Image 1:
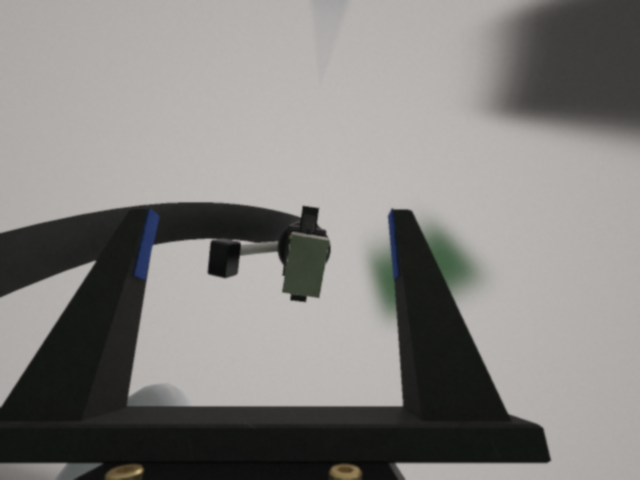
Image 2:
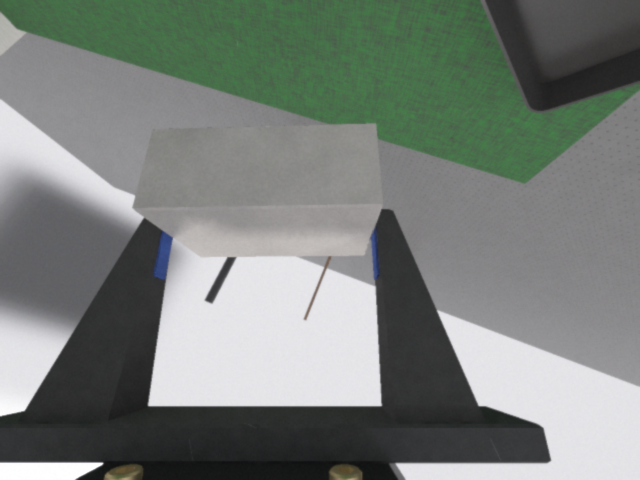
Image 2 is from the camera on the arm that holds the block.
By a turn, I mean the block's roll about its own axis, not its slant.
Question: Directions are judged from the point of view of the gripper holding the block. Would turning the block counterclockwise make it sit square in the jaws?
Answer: No
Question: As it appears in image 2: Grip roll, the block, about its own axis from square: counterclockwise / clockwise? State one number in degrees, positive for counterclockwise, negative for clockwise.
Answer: 2
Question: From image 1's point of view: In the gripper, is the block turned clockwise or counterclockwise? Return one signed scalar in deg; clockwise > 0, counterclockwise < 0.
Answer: 2
